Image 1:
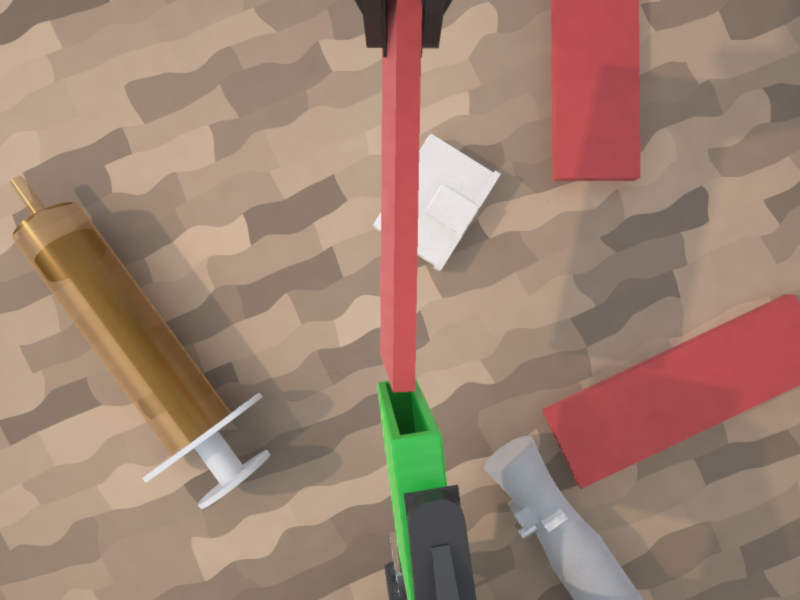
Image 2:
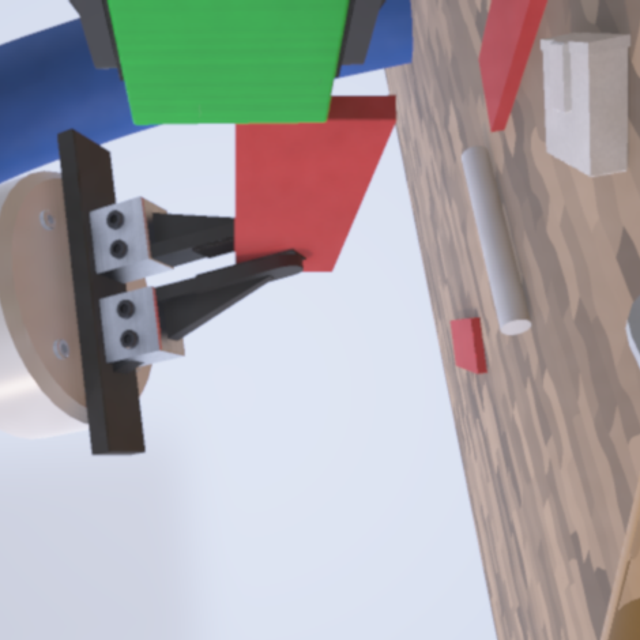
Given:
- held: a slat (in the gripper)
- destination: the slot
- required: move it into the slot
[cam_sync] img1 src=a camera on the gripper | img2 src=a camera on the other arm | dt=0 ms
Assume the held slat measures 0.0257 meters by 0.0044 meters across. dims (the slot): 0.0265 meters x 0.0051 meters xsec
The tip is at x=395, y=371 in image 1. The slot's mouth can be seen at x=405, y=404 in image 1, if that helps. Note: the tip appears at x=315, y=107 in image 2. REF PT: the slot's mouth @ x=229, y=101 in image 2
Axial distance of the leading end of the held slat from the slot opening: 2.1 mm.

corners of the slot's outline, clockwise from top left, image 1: x=385, y=383, x=408, y=379, x=429, y=430, x=400, y=435
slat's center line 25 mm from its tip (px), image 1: x=397, y=254
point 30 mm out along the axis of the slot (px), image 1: x=386, y=249
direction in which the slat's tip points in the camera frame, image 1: [-0.01, 0.98, 0.17]
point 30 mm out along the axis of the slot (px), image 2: x=230, y=196
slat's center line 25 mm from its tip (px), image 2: x=302, y=172
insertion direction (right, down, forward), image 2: [-0.01, -0.26, -0.97]
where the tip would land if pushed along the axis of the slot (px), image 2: x=316, y=99
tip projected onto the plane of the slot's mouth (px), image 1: x=397, y=380
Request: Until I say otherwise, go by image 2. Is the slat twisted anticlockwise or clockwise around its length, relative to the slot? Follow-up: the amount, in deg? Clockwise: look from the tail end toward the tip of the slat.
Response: 0 deg
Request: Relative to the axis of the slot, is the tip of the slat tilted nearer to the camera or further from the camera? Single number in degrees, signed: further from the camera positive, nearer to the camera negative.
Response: -7
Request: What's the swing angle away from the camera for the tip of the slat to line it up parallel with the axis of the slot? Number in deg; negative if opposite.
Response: +7
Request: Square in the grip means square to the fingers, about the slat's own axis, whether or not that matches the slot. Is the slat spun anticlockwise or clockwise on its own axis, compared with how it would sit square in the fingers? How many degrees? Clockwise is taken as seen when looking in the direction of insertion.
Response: 7 deg anticlockwise
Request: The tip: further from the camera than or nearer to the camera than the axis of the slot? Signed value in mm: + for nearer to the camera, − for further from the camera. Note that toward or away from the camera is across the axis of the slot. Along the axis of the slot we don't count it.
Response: -1.2
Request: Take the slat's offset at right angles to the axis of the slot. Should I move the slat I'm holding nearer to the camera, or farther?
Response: I should move it nearer.
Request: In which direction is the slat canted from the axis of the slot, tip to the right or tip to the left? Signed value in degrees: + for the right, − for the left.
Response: +1
